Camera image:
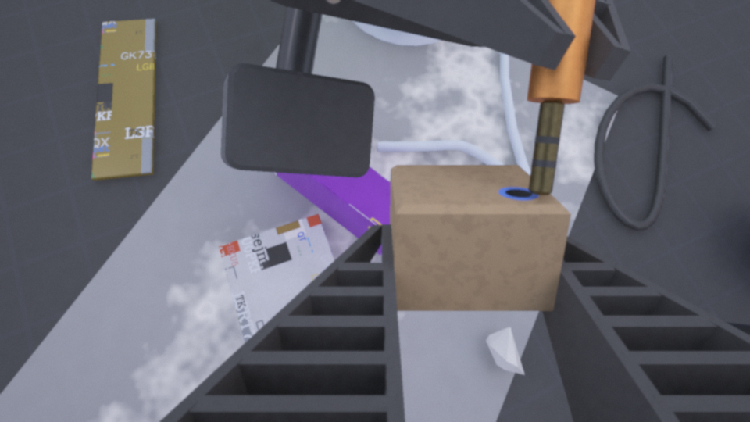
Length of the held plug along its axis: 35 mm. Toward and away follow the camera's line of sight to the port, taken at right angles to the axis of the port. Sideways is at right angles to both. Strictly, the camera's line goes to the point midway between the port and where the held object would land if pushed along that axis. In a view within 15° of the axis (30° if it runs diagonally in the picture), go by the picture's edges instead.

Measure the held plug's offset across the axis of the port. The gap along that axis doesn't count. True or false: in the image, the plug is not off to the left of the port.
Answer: True
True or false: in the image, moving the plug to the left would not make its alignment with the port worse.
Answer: True
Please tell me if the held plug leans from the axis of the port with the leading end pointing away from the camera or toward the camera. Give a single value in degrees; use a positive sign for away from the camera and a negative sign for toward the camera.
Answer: -15.0
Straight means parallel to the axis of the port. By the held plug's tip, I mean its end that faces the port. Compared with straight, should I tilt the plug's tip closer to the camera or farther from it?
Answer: Farther from the camera.
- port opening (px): x=518, y=193
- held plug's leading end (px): x=539, y=194
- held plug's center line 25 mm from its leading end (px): x=563, y=23
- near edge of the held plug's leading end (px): x=539, y=194
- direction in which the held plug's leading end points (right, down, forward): [-0.09, 0.99, 0.14]
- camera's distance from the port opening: 7.2 cm
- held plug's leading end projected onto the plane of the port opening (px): x=538, y=199
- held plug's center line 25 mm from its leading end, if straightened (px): x=567, y=15
